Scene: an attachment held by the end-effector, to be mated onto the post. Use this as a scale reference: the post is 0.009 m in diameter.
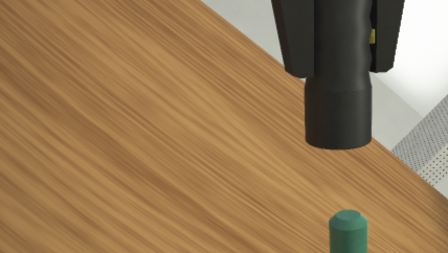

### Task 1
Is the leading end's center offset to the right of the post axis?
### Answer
no
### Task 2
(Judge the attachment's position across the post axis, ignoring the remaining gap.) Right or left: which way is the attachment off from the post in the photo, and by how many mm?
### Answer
Left, 1.9 mm
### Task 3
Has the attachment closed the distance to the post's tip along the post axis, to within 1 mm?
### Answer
no
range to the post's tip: 10.4 cm
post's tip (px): (348, 214)
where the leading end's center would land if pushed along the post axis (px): (339, 223)
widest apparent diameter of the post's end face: 25 px
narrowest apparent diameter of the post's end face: 11 px
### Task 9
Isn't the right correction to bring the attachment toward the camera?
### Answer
No
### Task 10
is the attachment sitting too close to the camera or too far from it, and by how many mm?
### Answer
too close to the camera, 4.3 mm
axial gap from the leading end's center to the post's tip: 19.0 mm
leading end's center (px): (338, 140)
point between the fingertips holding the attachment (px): (340, 73)
